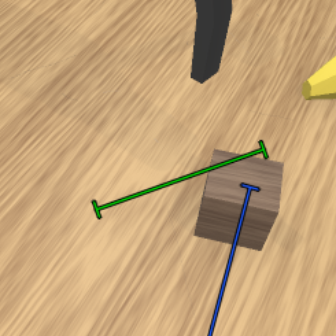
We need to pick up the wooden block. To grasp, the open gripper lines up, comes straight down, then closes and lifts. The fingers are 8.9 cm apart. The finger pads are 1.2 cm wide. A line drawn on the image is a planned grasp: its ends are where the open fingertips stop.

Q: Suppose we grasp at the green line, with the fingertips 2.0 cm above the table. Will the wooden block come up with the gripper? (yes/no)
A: no
